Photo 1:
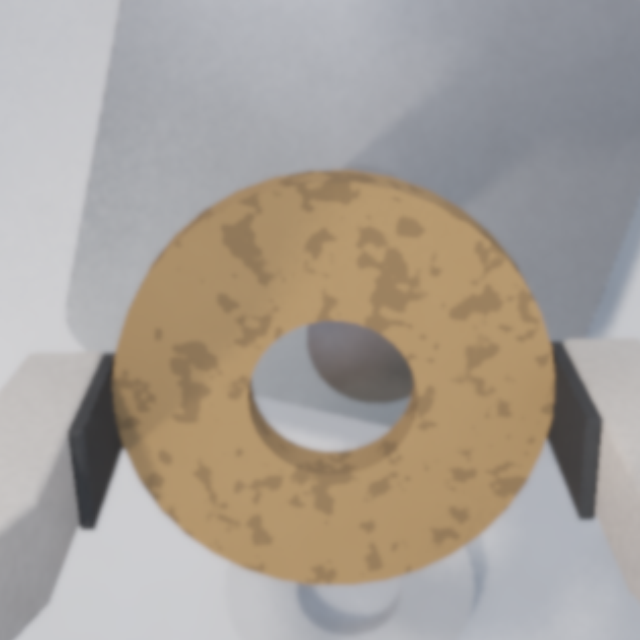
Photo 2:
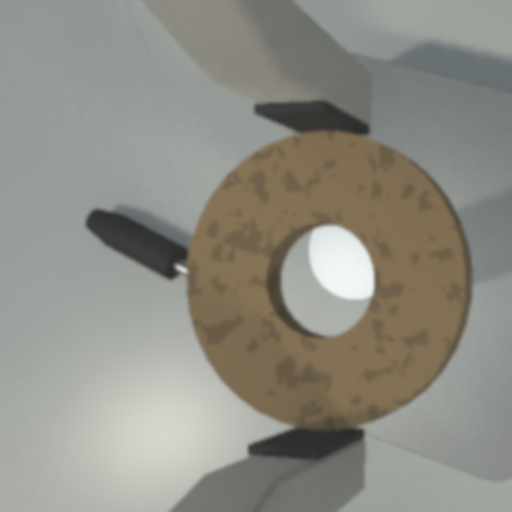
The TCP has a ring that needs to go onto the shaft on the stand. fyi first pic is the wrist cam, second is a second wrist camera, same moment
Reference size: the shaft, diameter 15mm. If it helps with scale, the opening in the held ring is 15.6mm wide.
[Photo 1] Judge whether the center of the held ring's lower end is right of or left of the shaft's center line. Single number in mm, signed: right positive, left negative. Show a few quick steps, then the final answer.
Leading end at (332, 378), shaft at (378, 337)
Gap along the axis ≈ 10.0 mm
Pushed straight on, it lands at (331, 340)
Its miss has a component of 47.2 px left
Scale that way ≈ 9.67 px/mm
Offset = 47.2 / 9.67 = 4.9 mm
Answer: -4.9

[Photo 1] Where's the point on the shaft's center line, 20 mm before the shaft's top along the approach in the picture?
(389, 420)

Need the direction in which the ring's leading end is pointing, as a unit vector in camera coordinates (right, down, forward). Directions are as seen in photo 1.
[0.02, -0.42, 0.91]

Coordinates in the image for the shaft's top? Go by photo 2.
(355, 249)

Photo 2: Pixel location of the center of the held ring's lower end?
(332, 280)

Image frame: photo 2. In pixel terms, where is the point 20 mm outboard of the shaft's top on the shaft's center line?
(303, 242)

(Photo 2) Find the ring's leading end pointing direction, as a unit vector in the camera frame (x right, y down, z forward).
[0.29, 0.00, 0.96]

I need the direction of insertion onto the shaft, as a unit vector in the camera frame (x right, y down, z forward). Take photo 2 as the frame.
[0.29, 0.01, 0.96]

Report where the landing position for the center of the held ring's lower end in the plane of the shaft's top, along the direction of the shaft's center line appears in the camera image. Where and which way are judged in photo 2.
(355, 281)
